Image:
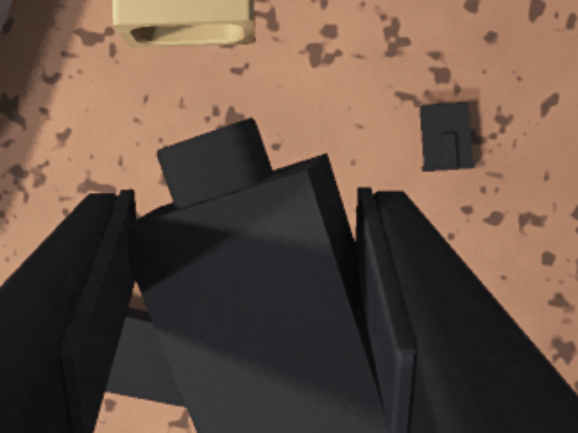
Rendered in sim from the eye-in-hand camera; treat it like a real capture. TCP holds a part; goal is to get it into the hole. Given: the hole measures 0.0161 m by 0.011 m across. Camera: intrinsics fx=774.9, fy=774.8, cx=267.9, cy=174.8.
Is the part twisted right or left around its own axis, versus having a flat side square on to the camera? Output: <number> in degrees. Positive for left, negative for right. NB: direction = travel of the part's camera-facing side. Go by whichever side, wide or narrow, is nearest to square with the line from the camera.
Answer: 20

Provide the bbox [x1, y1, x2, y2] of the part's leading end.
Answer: [157, 117, 251, 149]

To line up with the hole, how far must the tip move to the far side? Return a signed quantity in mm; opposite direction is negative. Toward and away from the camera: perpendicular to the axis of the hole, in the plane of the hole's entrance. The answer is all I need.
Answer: -1.7

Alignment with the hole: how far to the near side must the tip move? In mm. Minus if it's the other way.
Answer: 1.7

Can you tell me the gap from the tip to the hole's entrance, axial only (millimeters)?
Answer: 15.1 mm

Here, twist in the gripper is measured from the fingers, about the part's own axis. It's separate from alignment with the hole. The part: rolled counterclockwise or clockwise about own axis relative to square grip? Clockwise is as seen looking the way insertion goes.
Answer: Counterclockwise

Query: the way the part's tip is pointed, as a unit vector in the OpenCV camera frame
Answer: [-0.33, -0.94, -0.09]

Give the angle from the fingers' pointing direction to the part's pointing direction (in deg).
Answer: 71°

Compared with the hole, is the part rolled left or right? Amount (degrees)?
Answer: Left, 16°

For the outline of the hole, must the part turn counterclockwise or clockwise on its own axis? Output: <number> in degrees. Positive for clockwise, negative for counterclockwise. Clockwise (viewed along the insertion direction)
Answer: 16

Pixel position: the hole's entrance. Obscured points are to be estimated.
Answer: (188, 34)

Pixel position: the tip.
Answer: (204, 133)

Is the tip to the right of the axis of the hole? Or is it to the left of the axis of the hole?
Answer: Right

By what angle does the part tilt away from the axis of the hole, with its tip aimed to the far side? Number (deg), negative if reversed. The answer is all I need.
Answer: -7

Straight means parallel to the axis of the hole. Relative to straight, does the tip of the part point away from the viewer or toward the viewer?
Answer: toward

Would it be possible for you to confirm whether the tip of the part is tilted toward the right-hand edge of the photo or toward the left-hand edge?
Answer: It is tilted toward the left-hand edge.

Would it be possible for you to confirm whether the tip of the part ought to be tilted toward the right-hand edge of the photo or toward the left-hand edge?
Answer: It ought to be tilted toward the right-hand edge.
